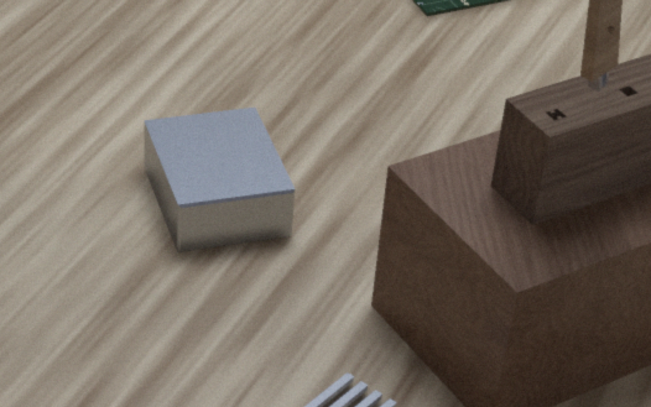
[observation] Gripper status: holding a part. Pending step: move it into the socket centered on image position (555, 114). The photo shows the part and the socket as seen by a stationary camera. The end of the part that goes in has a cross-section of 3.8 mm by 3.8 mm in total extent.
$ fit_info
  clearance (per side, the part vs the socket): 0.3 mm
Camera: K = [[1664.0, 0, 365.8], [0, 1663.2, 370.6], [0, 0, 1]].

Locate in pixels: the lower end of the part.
(597, 86)
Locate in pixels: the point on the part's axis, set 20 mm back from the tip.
(603, 22)
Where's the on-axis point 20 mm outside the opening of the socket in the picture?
(568, 52)
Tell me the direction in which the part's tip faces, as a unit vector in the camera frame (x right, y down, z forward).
[0.02, 0.71, 0.71]
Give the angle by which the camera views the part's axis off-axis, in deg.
55°
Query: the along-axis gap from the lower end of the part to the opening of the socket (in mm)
11.3 mm
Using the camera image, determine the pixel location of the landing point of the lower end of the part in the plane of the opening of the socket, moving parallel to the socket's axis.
(590, 121)
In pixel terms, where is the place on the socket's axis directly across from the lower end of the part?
(562, 79)
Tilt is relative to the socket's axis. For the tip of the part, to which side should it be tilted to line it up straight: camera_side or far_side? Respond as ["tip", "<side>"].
["tip", "camera_side"]
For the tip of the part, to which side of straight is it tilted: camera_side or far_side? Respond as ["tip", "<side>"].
["tip", "far_side"]
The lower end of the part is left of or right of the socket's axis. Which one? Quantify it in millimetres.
Right, 9.5 mm
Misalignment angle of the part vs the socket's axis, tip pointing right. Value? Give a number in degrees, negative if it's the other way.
6
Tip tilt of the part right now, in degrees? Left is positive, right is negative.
-6°
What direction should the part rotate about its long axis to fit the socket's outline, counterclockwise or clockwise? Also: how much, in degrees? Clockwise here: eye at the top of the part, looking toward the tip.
Hard to tell from this view: somewhere between 19° clockwise and 18° counterclockwise. I'd look again from closer, or from another side.
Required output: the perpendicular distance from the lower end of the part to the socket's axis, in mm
9.5 mm
